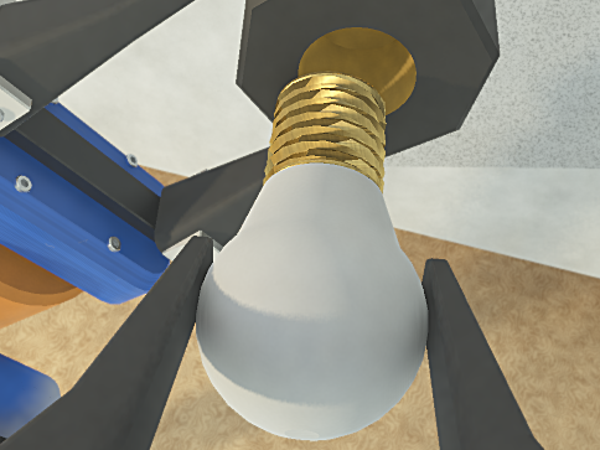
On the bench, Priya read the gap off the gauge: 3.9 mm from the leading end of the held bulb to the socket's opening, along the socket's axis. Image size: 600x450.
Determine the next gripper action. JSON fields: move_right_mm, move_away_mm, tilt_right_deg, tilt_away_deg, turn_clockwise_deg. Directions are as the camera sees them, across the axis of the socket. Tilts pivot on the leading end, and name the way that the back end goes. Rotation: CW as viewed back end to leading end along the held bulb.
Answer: {"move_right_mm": 5.3, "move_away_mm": -6.5, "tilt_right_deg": 0, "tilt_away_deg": -3, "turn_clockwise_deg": 0}
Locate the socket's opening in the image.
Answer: (356, 77)
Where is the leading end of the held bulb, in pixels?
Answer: (330, 109)
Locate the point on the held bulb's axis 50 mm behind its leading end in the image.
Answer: (313, 303)
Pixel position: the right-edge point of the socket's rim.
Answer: (415, 82)
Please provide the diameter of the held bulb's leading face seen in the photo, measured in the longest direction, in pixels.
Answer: 102 px
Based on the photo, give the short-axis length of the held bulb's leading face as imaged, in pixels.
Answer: 72 px
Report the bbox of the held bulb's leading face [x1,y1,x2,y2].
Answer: [279, 71, 381, 143]
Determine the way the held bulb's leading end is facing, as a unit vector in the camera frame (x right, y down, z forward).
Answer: [0.09, -0.87, 0.48]
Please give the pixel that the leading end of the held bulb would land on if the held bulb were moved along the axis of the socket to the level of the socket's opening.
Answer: (331, 98)
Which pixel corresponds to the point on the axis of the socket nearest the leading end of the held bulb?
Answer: (355, 89)
